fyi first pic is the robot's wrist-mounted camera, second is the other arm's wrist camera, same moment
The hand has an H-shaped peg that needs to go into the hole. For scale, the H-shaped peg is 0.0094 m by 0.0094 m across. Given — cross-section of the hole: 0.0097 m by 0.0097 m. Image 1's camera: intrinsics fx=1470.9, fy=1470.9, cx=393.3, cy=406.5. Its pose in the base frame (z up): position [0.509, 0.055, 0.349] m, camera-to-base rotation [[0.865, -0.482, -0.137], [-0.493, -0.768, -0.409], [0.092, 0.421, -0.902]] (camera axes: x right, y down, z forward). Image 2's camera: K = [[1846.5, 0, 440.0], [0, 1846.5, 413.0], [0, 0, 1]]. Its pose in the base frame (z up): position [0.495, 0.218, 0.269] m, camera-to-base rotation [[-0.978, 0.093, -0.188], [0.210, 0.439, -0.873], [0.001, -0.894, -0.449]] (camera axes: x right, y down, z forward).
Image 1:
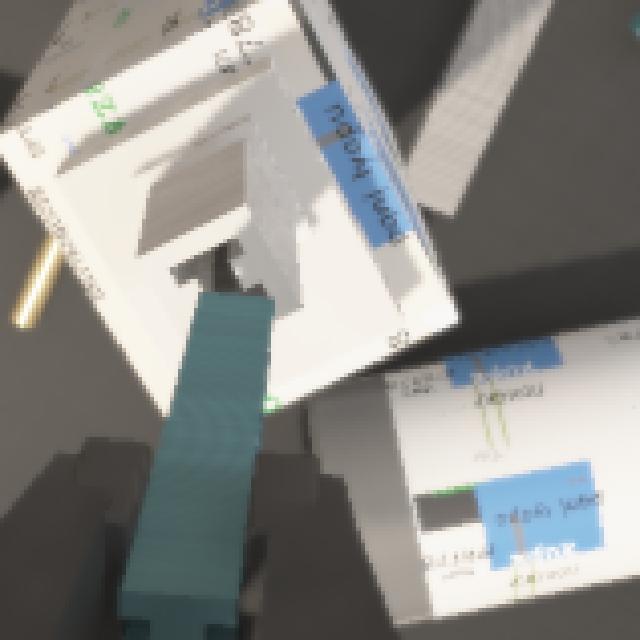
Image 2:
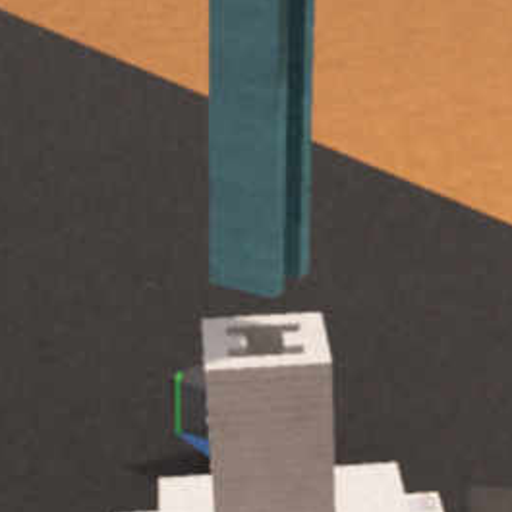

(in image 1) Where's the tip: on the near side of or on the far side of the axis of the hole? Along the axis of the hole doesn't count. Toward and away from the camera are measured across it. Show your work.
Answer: Image 1: tip at (235, 329), hole at (220, 284)
Image 2: tip at (259, 277), hole at (265, 340)
Let g be the gap along the axis, d the offset away from image 1's camera, and s the offset to the right in image 1
s ≈ 2.1 mm
In image 1 it looks 5.5 mm out along the axis: 0.35 g + 0.94 d - 0.01 s = 5.5
In image 2 it looks 8.2 mm out along the axis: 0.91 g + 0.36 d + 0.19 s = 8.2
Solving: g = 7.3 mm, d = 3.1 mm
So: far side
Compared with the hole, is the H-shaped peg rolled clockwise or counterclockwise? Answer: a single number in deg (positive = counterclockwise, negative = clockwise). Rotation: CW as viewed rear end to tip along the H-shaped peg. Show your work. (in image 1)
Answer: Across its tip, its midline runs from (197, 326) to (273, 332)
Matched to the hole, that would run from (202, 345) to (268, 313)
So it's rolled about 32° clockwise
So: -32
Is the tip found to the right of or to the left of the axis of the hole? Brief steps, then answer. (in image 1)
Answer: Tip at (235, 329), hole at (220, 284)
Gap along the axis ≈ 7.2 mm
Pushed straight in, it lands at (235, 308)
Its miss has a component of 16.4 px right
Scale that way ≈ 7.8 px/mm
Offset = 16.4 / 7.8 = 2.1 mm
So: right
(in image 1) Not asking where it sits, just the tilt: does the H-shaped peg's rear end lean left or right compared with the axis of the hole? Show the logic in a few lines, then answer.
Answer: Tip at (235, 329)
50 mm back along its center line: (199, 522)
If it were straight, that would be at (232, 527)
The difference has a component of 33.5 px left
At about 10.67 px/mm, that's 33.5 / 10.67 = 3.1 mm
Its rear end leans asin(3.1 / 50) = 4° that way, so its tip points right
So: left
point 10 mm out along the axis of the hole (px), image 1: (218, 312)
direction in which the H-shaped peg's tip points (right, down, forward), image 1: [-0.03, -0.41, 0.91]
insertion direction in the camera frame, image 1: [-0.09, -0.42, 0.90]
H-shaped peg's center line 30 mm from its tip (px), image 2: (261, 52)
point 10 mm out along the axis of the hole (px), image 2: (261, 268)
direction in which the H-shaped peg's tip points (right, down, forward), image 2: [-0.06, 0.88, 0.48]
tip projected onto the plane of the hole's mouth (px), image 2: (261, 328)
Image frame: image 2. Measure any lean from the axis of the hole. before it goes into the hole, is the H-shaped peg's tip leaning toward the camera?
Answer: no
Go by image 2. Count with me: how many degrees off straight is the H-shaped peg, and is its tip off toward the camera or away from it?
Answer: 2 degrees, away from the camera.
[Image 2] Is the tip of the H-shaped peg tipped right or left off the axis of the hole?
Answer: left
